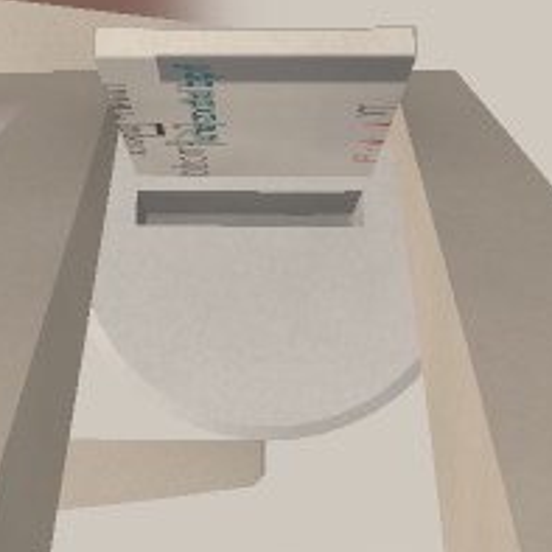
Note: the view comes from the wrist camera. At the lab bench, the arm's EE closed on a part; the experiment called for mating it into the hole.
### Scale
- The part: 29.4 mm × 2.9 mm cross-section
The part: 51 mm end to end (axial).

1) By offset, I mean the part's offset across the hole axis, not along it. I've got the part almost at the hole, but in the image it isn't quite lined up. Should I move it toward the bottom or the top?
bottom

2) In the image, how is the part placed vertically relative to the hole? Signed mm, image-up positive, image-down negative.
+2.4 mm
